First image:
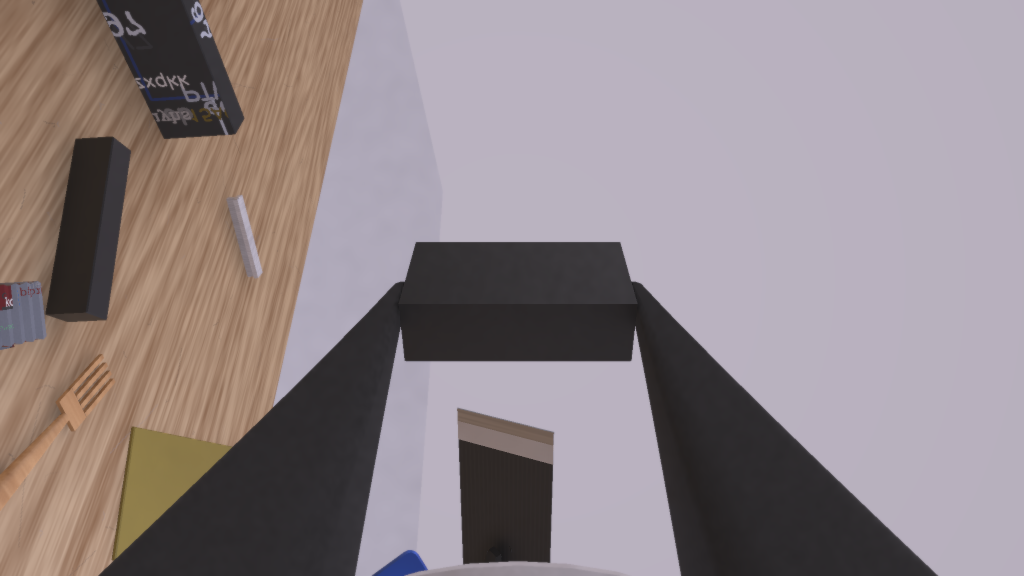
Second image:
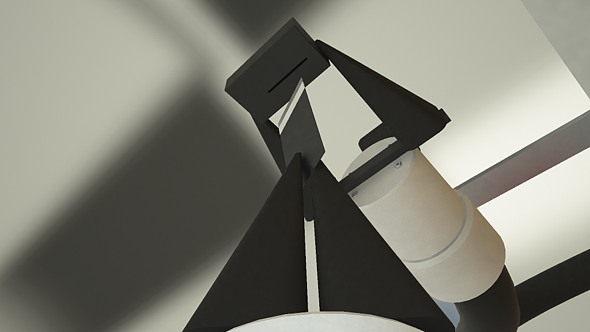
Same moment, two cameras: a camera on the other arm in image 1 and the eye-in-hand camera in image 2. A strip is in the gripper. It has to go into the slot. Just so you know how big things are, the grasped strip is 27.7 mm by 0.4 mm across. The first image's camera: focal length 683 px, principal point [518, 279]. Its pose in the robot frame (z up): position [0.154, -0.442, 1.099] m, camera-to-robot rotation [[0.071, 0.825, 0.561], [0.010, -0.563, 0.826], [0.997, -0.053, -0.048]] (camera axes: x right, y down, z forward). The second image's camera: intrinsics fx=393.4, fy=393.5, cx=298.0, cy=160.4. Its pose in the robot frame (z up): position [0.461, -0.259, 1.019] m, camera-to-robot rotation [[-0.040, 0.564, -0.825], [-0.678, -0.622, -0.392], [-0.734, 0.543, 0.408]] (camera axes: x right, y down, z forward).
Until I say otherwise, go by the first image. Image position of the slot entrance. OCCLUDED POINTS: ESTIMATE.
[497, 332]
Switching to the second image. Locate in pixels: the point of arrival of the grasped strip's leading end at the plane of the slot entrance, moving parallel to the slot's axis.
[287, 80]
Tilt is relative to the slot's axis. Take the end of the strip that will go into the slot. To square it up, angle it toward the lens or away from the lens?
Away from the lens
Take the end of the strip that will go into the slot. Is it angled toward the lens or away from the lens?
Toward the lens
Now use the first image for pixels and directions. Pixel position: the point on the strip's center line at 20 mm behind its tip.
[504, 481]
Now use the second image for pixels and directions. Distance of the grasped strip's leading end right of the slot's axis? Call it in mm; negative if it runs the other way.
0
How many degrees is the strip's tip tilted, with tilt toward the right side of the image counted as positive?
-5°
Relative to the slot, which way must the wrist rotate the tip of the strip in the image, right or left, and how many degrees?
Right, 5 degrees
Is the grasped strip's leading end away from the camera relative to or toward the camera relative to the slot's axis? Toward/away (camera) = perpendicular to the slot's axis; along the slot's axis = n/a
Away
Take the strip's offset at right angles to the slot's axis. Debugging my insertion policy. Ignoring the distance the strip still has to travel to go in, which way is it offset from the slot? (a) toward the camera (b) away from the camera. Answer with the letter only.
b
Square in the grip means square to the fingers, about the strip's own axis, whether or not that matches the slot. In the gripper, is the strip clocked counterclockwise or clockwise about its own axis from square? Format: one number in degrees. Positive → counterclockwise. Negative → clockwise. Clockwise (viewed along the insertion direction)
-29
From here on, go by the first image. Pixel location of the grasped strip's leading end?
[504, 419]
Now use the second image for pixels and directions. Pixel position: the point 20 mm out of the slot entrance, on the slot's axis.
[288, 91]
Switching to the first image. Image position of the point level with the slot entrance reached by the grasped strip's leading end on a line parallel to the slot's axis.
[503, 337]
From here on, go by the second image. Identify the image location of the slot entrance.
[287, 75]
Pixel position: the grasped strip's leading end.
[289, 101]
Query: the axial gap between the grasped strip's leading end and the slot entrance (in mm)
26
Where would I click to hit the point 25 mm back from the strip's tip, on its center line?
[296, 130]
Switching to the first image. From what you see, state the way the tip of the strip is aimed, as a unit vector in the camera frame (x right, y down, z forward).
[0.00, -0.92, -0.39]
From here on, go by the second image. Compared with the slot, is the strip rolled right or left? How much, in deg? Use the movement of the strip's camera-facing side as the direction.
23° left
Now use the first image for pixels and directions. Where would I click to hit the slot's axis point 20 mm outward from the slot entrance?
[498, 395]
